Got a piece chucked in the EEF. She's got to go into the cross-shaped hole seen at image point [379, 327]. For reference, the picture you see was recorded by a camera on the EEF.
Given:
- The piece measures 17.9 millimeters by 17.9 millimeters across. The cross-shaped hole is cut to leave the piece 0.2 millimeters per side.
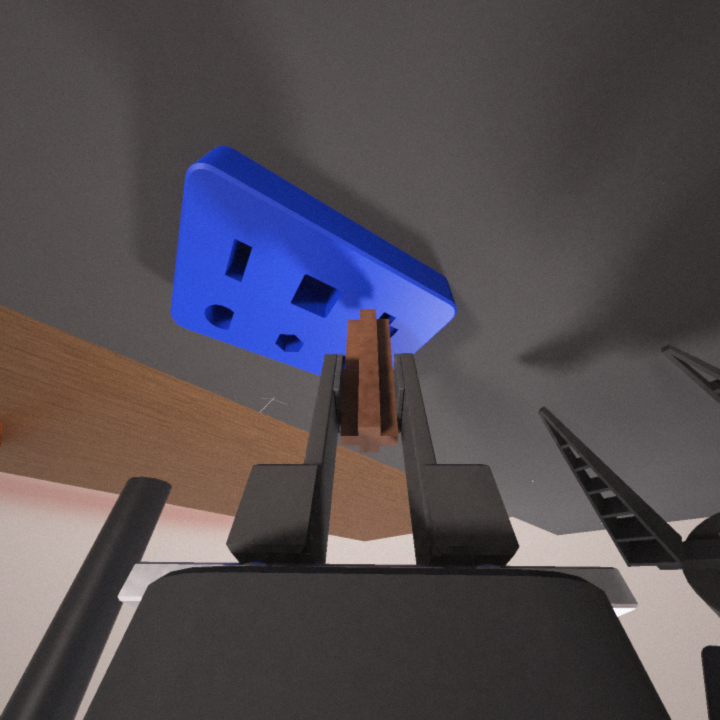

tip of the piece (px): (368,324)
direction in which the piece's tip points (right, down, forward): [0.01, -0.75, 0.66]
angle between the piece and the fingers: 11°
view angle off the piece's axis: 42°
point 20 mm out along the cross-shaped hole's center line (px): (381,357)
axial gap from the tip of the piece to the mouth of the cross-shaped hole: 10.4 mm
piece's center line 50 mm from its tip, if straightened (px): (369,426)

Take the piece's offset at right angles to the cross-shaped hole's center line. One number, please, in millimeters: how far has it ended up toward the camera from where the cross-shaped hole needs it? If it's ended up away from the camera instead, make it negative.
+11.1 mm

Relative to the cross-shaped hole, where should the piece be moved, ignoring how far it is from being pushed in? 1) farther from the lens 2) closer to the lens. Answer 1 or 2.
1

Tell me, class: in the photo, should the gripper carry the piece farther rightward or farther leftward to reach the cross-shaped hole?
It should carry it farther rightward.

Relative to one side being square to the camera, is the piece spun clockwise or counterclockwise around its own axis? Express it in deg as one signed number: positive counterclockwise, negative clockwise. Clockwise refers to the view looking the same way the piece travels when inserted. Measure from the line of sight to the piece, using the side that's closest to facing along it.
0

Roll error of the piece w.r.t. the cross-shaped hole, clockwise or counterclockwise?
counterclockwise

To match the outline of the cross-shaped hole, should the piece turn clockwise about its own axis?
yes
